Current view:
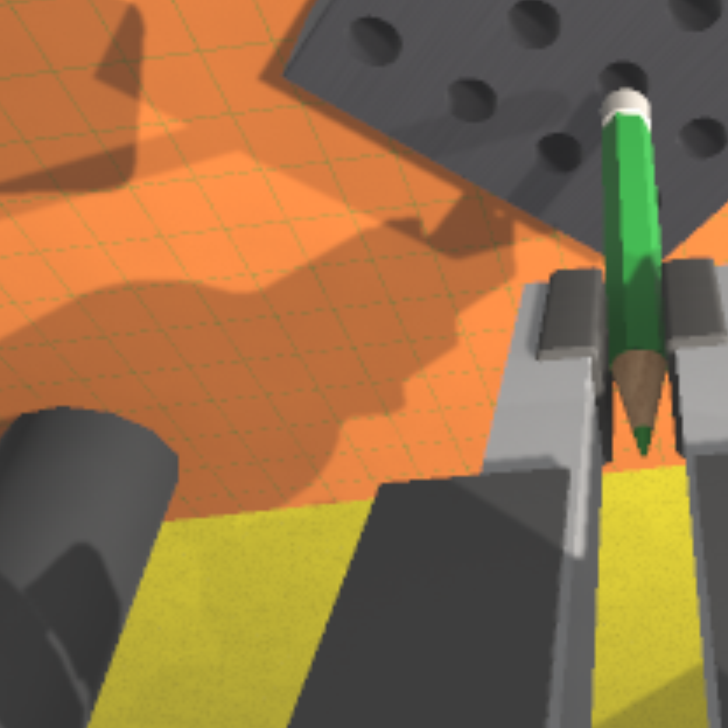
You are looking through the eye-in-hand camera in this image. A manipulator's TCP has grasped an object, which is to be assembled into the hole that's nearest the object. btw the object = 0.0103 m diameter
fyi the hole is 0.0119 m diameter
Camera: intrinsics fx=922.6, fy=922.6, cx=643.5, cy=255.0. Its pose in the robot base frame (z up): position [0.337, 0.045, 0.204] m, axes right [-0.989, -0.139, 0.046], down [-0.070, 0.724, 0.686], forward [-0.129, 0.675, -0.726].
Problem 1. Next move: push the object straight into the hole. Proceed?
Yes. It's lined up and straight, so guide it straight in.
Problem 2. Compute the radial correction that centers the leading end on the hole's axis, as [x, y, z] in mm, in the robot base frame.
[0.2, -0.2, 0.0]
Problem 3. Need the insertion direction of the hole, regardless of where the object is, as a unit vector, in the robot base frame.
[0.00, 0.00, -1.00]
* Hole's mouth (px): [622, 84]
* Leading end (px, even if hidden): [624, 107]
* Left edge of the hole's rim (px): [596, 86]
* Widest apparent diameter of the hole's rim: 53 px
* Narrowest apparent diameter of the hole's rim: 45 px
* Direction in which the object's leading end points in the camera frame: [-0.05, -0.69, 0.73]
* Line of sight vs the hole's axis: 33°
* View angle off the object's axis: 34°
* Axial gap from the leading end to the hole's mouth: 8.3 mm
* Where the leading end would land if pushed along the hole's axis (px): [623, 85]
